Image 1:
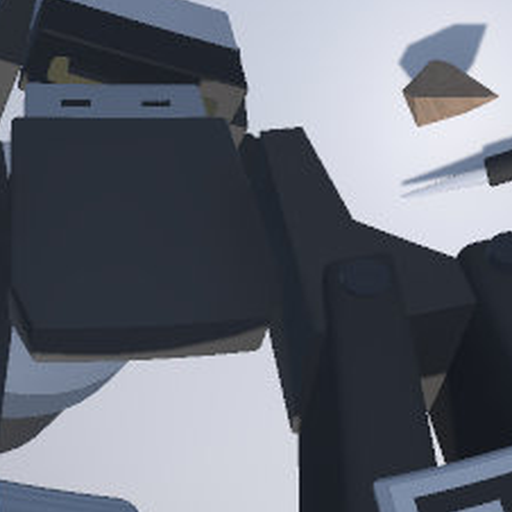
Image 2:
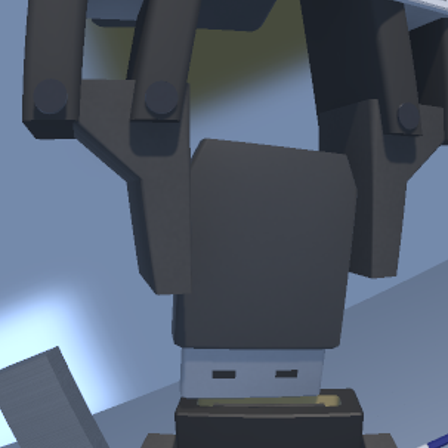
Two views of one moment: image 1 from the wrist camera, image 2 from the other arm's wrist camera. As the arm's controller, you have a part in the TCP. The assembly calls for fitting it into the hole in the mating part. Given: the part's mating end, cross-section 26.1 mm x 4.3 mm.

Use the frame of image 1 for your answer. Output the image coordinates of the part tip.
[112, 95]
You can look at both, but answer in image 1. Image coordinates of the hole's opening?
[134, 91]
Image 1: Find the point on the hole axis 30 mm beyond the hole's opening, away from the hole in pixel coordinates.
[141, 232]
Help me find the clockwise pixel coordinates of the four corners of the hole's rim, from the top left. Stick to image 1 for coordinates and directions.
[54, 53], [221, 100], [208, 124], [44, 79]
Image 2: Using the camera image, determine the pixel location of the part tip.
[250, 393]
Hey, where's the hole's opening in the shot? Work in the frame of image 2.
[269, 401]
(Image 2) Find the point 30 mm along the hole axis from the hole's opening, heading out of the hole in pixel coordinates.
[269, 241]
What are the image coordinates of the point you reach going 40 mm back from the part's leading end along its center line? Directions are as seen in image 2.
[271, 174]
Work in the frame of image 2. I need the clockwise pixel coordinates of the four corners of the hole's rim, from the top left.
[199, 395], [338, 395], [342, 405], [195, 405]
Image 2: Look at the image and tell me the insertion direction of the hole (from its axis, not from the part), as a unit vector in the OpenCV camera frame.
[0.00, 1.00, 0.08]
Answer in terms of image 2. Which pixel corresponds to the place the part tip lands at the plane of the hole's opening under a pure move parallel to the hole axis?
[250, 402]
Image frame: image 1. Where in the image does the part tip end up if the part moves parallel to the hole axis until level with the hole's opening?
[112, 88]
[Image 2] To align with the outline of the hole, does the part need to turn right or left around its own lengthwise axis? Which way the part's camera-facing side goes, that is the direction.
Left
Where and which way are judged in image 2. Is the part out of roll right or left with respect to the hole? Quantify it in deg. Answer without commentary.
Right, 15.1°
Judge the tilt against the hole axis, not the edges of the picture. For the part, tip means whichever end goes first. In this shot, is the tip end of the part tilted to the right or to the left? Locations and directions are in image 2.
It's tilted to the left.
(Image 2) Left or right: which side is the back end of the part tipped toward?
Right
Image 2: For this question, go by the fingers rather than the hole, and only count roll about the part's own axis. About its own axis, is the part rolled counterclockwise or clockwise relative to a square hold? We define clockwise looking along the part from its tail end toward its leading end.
Clockwise
